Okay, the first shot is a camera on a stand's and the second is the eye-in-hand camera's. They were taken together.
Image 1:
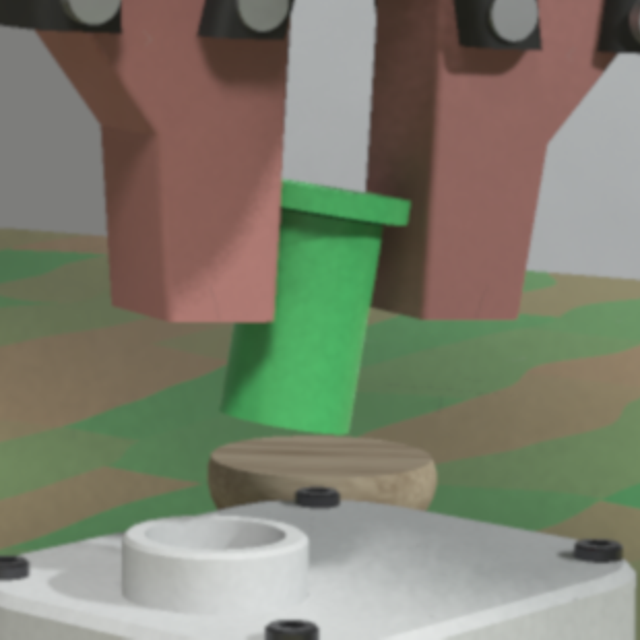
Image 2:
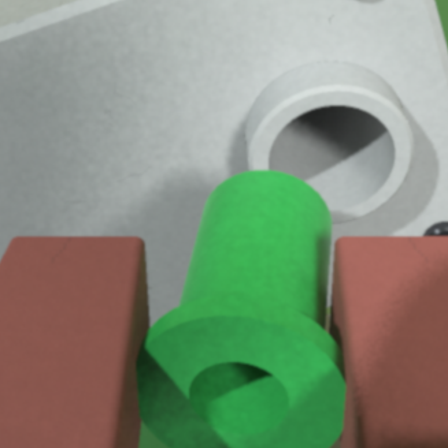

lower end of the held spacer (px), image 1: [283, 421]
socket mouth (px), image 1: [215, 534]
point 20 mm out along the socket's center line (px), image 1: [217, 294]
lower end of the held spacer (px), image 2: [266, 224]
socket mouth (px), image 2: [331, 160]
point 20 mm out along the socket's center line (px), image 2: [368, 306]
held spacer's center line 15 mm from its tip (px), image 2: [246, 348]
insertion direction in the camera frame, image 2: [-0.06, -0.52, 0.85]
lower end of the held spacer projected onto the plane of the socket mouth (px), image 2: [259, 166]
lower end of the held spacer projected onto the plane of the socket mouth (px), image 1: [282, 525]

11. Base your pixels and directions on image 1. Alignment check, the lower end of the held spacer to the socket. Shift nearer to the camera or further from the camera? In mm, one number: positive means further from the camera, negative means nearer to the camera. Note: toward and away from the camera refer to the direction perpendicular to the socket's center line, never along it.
-3.7

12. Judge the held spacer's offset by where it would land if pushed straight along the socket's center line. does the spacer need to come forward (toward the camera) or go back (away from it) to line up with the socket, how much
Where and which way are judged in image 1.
forward, 3.7 mm

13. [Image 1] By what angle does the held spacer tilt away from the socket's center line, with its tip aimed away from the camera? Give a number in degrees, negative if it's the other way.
-5

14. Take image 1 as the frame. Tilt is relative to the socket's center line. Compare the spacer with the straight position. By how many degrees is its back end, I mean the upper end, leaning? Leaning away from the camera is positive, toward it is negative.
+5°

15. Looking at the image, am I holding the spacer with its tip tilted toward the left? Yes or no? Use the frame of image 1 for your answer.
Yes

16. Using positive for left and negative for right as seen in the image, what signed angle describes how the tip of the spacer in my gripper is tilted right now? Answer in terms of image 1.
9°
